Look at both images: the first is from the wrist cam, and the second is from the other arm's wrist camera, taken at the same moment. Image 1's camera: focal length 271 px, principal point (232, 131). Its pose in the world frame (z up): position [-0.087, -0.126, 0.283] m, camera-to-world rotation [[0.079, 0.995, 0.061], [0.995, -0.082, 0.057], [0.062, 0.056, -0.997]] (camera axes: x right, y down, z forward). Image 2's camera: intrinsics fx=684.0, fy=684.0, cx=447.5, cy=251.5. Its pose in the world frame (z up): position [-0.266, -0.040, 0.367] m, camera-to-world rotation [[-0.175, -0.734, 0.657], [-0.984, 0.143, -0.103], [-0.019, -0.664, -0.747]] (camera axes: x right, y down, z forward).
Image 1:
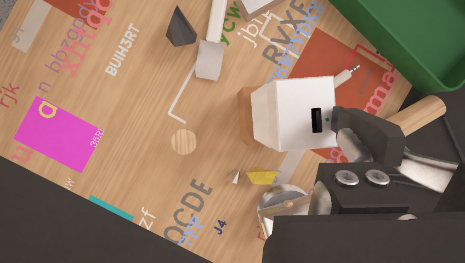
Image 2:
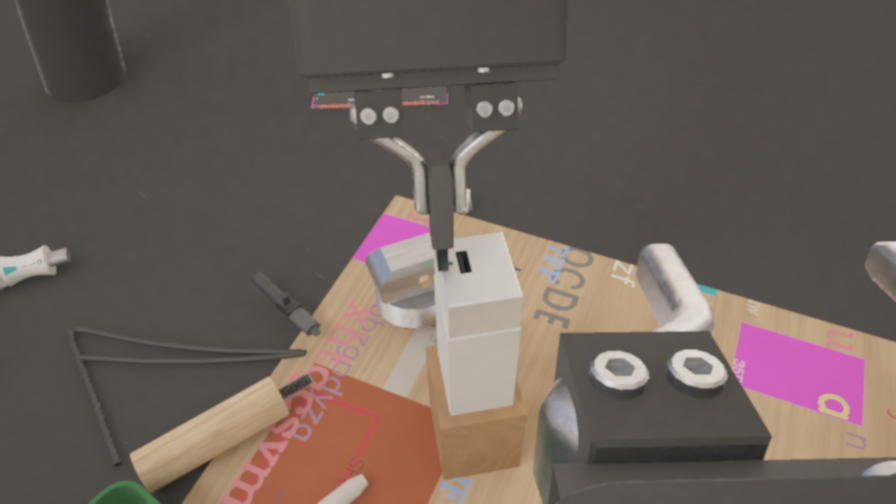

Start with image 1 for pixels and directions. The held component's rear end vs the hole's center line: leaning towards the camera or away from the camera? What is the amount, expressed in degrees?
1° towards

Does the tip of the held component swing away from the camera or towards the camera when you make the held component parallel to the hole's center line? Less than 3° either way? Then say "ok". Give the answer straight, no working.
ok

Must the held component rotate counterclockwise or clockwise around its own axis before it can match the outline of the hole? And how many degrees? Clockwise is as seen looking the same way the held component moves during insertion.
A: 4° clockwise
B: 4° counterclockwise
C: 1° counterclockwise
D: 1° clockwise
B

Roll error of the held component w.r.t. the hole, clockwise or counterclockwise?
clockwise

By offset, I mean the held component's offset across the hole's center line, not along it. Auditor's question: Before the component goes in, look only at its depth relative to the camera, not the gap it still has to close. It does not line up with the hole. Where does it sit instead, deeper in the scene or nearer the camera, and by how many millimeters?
Deeper in the scene, 9.1 mm
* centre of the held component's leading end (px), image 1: (335, 118)
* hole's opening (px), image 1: (316, 120)
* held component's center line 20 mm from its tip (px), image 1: (354, 128)
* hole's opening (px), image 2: (463, 261)
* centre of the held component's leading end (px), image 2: (442, 263)
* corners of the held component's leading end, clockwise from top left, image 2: (435, 255), (446, 254), (449, 271), (438, 272)
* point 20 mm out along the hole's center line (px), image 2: (463, 229)
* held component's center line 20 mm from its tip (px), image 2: (441, 222)
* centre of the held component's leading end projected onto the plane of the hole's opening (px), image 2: (442, 265)
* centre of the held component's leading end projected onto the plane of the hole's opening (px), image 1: (334, 118)

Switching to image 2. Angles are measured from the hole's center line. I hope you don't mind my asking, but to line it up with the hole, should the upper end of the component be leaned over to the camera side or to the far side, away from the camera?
Camera side

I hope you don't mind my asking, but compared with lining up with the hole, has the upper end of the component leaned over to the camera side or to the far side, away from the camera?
Far side
